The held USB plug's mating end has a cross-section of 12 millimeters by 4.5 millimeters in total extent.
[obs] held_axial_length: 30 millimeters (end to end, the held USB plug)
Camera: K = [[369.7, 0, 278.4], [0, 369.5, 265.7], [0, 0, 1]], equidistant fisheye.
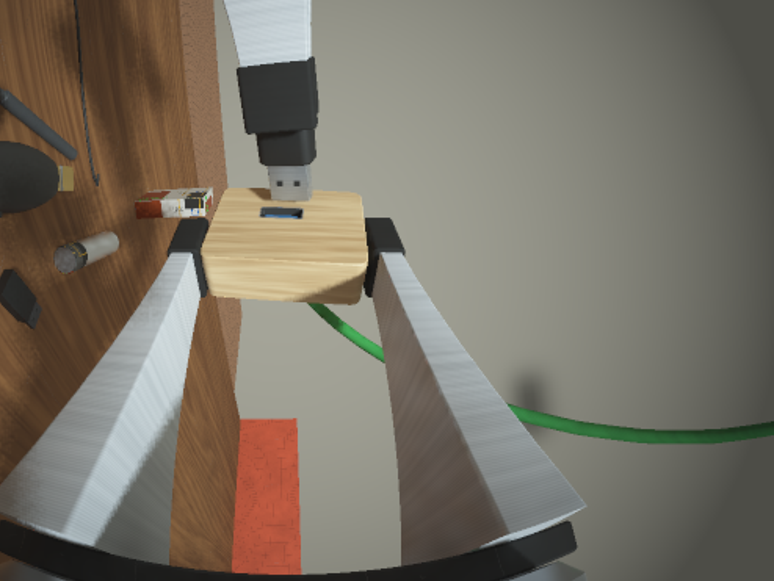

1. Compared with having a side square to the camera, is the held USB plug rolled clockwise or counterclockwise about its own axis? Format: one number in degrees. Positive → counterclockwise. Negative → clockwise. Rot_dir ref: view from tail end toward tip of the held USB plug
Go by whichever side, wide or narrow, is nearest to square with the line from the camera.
-18

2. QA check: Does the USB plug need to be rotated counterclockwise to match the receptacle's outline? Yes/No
Yes

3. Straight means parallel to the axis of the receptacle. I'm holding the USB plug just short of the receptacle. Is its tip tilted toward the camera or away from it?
Toward the camera.

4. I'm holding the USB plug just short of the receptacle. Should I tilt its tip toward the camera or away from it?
Away from the camera.

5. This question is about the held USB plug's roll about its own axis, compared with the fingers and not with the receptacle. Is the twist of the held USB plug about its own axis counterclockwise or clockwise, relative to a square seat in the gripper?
Clockwise

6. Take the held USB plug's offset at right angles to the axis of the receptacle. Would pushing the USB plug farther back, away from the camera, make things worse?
Yes

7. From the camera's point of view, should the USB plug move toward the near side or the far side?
Toward the near side.

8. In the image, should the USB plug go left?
Yes

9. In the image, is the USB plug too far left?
No

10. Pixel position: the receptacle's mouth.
(281, 212)

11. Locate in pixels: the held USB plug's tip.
(292, 198)

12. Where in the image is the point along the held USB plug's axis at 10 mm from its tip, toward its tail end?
(288, 167)

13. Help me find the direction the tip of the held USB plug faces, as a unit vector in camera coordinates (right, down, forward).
[0.11, 0.82, 0.56]

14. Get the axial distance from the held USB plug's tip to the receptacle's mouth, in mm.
3

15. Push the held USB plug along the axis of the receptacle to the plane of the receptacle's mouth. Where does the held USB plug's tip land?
(292, 206)
